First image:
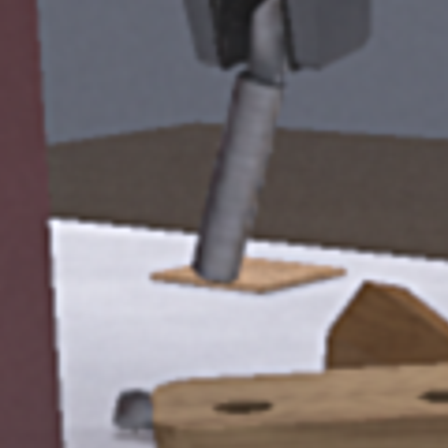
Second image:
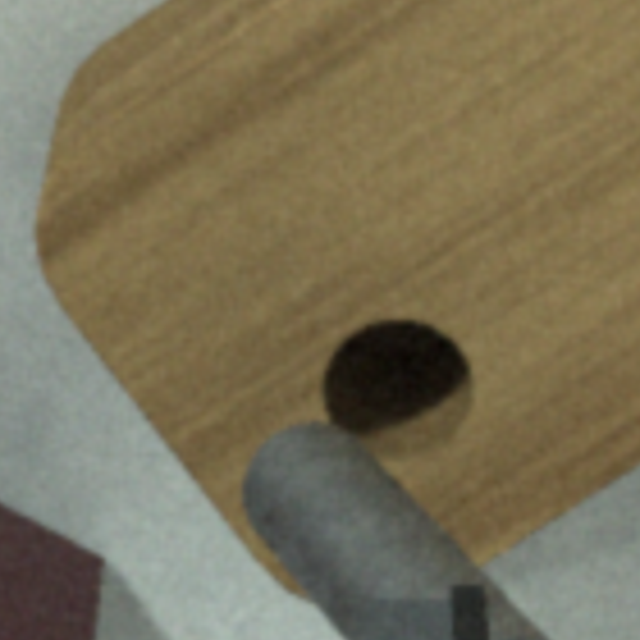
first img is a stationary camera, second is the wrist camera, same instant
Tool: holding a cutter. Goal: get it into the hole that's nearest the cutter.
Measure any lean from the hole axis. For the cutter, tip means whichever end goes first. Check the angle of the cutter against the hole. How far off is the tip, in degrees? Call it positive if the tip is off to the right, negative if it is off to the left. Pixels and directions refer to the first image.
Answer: -15.7°
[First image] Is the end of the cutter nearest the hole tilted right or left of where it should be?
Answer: left
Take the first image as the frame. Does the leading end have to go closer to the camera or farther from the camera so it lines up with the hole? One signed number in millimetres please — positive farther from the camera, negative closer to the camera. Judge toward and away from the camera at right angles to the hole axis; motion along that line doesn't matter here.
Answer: -4.7
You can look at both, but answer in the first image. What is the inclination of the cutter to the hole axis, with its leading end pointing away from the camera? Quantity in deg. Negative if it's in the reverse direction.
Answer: 8.8
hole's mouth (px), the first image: (243, 407)
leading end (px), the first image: (213, 276)
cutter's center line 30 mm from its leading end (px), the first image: (263, 71)
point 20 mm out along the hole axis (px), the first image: (237, 265)
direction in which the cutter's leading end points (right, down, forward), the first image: [-0.25, 0.91, 0.34]
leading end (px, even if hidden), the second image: (303, 481)
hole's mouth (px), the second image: (398, 390)
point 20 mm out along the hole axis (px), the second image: (410, 536)
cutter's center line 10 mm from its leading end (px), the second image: (367, 553)
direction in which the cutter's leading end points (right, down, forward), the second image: [-0.31, -0.24, 0.92]
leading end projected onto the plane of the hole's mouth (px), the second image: (302, 356)
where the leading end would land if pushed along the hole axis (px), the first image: (219, 401)
